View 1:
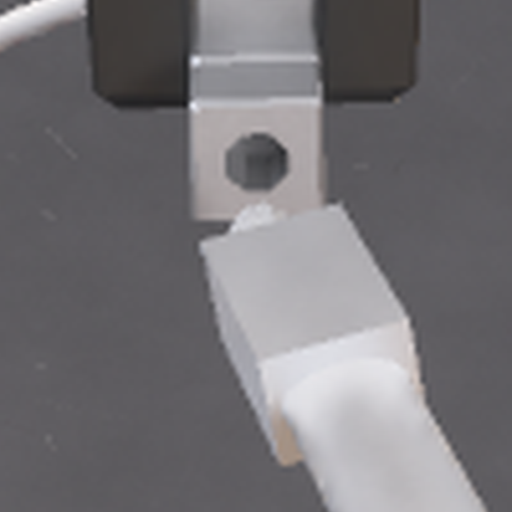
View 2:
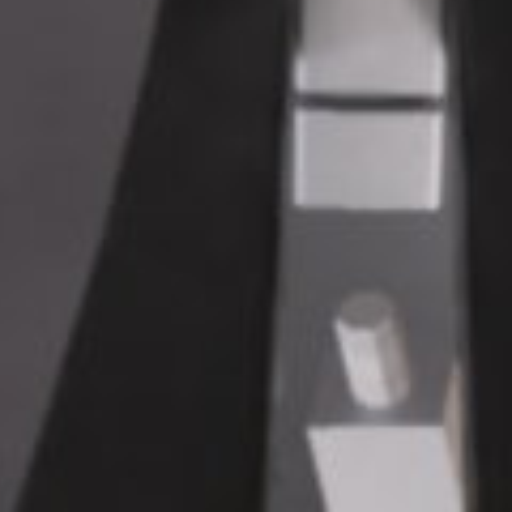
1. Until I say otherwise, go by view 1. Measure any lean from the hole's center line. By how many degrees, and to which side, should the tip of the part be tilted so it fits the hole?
12° to the right
